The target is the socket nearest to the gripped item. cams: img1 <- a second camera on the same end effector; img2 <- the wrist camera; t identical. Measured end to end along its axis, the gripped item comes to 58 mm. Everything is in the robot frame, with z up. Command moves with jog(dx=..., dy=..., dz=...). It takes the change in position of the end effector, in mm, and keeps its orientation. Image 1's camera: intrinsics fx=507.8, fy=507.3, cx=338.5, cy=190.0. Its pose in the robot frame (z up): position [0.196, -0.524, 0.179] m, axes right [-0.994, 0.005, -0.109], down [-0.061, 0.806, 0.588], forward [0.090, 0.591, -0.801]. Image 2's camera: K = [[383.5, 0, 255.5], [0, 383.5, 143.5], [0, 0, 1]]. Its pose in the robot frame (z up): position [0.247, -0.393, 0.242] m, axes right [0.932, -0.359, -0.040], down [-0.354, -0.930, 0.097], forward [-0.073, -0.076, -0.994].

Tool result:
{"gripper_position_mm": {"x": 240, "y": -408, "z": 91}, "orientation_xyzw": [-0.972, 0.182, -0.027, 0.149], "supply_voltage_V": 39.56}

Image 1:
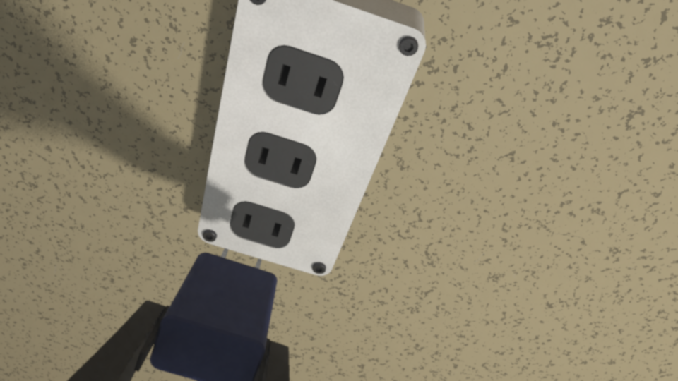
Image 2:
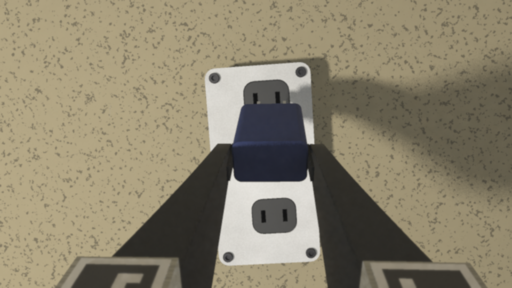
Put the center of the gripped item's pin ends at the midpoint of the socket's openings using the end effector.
jog(dx=-1, dy=5, dz=-26)
